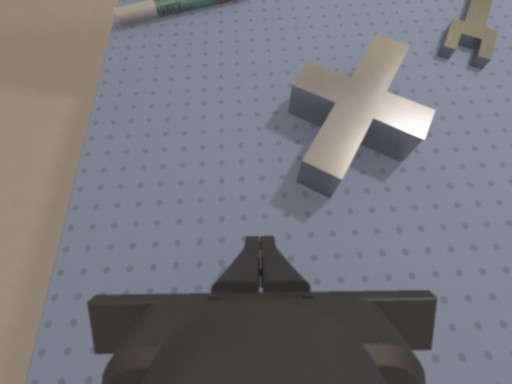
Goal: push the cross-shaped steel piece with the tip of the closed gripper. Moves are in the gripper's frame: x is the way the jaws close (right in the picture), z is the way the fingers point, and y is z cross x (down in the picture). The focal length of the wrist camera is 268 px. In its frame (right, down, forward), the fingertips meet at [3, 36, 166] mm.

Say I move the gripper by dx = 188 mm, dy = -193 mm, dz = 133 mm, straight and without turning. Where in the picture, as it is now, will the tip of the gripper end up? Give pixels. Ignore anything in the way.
[449, 4]

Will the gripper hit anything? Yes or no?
Yes

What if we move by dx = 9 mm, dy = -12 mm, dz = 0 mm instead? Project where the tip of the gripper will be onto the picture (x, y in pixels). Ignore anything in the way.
[273, 230]

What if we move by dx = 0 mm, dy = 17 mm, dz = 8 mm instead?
[260, 270]
